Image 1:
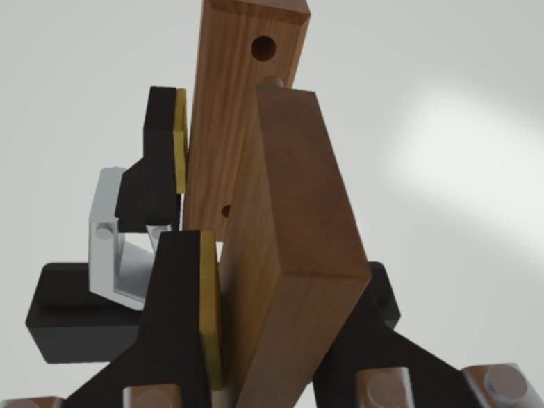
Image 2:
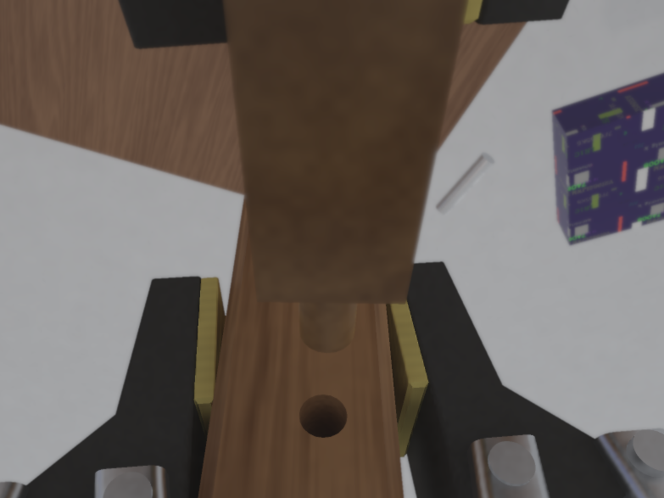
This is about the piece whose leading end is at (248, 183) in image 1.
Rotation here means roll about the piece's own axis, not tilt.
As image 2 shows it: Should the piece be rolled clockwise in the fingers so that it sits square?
no
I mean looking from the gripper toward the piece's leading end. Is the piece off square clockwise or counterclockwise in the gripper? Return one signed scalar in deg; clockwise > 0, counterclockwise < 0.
11
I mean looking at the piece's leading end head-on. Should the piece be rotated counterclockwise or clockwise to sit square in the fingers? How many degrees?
11 degrees clockwise
